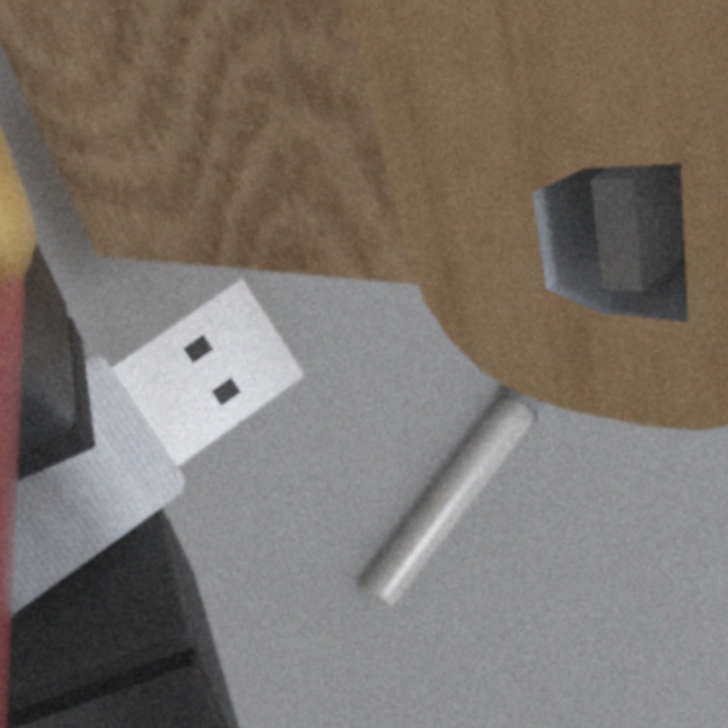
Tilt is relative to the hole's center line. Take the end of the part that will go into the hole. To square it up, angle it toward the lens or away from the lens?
Away from the lens
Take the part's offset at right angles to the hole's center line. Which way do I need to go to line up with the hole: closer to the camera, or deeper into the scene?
Closer to the camera.
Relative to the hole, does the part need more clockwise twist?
Yes.
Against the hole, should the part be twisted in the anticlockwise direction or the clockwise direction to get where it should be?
clockwise
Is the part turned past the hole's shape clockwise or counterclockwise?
counterclockwise
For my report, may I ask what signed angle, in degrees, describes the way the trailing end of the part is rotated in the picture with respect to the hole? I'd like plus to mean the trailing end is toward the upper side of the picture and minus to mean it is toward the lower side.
+2°
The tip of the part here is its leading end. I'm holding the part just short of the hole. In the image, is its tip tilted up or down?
Down
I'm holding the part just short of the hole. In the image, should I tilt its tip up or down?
Up
